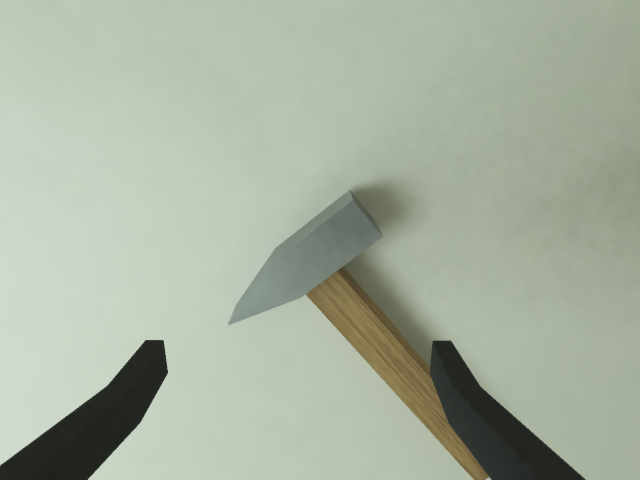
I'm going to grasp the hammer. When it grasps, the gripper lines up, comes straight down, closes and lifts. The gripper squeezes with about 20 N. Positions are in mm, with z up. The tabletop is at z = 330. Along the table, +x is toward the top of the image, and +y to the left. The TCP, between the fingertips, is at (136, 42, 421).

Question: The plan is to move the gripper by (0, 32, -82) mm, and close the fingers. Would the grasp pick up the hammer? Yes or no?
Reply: No

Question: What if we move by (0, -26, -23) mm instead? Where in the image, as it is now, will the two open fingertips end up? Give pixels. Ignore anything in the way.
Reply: (240, 327) and (476, 328)

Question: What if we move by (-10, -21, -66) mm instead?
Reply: (248, 303) and (440, 303)

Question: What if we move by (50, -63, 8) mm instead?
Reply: (325, 245) and (633, 245)

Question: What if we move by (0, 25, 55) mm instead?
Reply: (9, 469) and (386, 470)

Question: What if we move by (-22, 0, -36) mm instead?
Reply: (196, 353) and (410, 354)

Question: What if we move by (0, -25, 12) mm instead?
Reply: (221, 376) and (506, 377)

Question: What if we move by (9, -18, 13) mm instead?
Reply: (200, 356) and (490, 356)

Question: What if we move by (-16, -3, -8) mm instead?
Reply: (183, 378) and (431, 379)
